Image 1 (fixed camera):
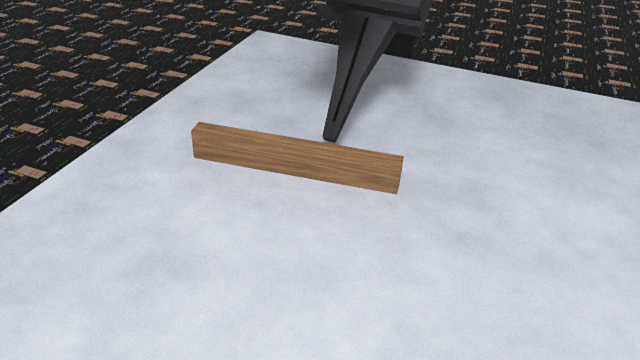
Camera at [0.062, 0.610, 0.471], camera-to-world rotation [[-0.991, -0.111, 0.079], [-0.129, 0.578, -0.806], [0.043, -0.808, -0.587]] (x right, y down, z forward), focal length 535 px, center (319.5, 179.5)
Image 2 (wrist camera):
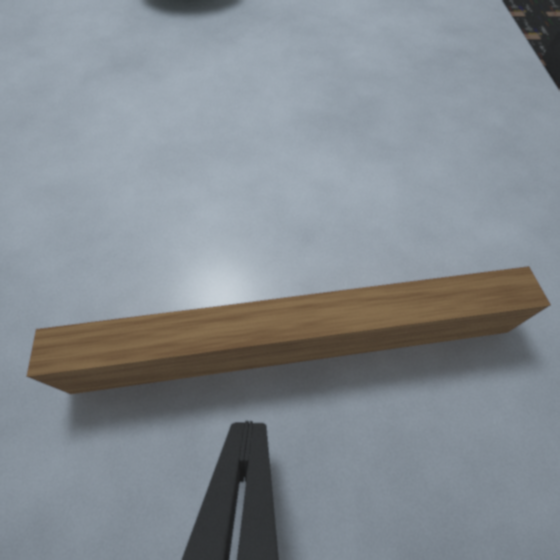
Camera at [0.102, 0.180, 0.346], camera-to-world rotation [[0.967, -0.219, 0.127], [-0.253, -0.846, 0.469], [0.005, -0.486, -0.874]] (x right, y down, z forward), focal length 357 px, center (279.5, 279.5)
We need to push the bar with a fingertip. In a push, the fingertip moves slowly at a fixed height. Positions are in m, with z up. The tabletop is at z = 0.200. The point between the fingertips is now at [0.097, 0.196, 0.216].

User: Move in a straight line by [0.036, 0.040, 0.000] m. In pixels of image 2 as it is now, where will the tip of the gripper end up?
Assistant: [316, 302]

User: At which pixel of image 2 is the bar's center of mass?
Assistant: [297, 331]

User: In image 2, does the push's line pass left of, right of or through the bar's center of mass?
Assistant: Through it

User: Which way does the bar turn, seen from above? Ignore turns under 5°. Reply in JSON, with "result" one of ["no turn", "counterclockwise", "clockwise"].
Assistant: {"result": "no turn"}

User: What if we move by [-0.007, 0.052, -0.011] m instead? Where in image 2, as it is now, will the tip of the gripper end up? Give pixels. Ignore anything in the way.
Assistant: [208, 313]

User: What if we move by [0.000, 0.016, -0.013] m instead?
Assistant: [243, 392]

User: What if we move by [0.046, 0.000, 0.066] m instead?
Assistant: [460, 325]
